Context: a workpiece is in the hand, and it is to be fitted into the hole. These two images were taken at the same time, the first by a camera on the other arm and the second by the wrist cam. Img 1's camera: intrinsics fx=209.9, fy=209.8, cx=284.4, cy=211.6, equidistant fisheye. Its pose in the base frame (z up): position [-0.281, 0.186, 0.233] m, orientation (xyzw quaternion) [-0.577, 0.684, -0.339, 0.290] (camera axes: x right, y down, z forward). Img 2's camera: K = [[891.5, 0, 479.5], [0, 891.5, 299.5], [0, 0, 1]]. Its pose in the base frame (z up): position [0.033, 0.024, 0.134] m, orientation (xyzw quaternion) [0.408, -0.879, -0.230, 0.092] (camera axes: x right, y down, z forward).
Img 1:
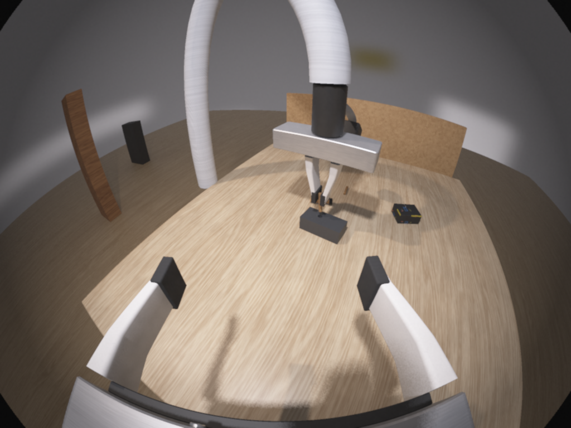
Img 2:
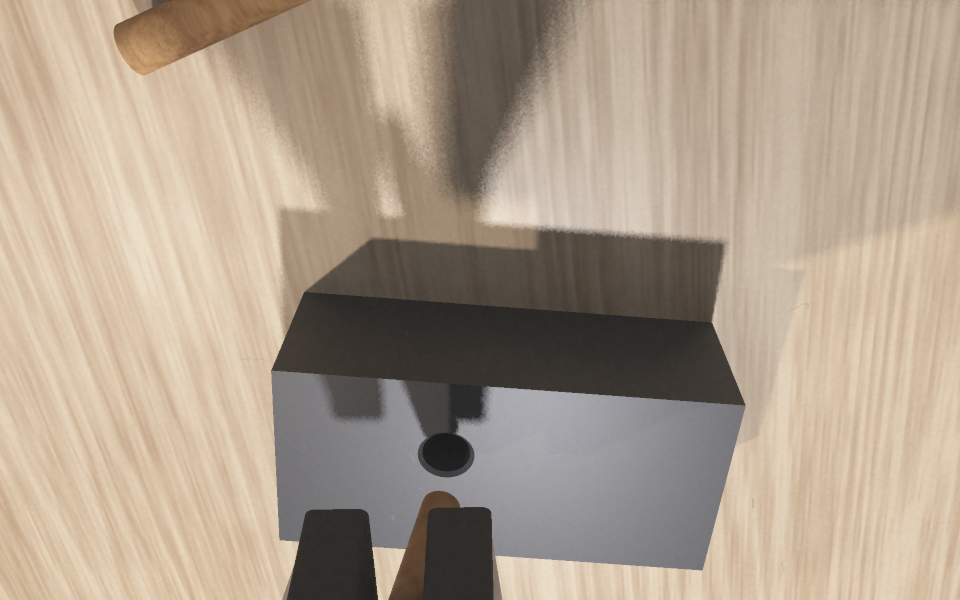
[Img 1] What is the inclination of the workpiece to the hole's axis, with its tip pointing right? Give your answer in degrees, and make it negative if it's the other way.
6
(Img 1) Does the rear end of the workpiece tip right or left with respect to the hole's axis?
Left
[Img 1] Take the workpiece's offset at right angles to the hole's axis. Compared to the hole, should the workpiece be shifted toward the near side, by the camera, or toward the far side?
Toward the far side, 1 mm.
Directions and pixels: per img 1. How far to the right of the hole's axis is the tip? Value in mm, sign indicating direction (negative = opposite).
0
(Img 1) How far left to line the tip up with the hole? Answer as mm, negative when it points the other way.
0
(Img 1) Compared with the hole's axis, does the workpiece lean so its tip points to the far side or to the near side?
Near side
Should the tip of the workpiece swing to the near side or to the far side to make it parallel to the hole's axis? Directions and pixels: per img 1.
Far side
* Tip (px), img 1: (320, 211)
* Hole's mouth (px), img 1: (320, 215)
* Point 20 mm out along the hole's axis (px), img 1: (321, 205)
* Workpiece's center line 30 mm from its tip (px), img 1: (320, 194)
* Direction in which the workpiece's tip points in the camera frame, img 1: [0.09, 0.86, 0.50]
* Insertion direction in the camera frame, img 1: [0.01, 0.80, 0.60]
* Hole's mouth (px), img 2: (446, 455)
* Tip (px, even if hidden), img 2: (442, 504)
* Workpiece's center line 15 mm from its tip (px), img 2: (419, 576)
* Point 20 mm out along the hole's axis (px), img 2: (437, 548)
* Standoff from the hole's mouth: 10 mm
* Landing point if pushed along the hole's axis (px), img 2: (446, 460)
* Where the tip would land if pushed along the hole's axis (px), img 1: (319, 216)
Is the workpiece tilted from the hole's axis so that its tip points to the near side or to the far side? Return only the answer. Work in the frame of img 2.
Far side
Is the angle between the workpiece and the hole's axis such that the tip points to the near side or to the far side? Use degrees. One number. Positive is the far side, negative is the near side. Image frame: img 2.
3
